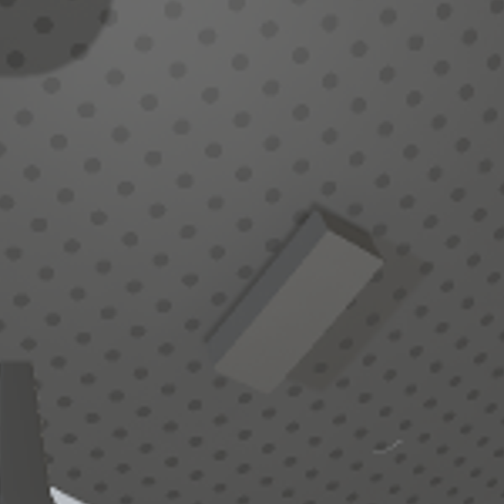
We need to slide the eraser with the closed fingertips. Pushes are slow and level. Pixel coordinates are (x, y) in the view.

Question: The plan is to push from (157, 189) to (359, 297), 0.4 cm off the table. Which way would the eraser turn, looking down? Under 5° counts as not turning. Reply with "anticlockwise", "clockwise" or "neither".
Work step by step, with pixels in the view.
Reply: In the view, it goes mostly right.
The center of mass is at (292, 305).
The push's line passes above the center of mass.
Pushing right, above the center of mass, turns it clockwise.
Answer: clockwise
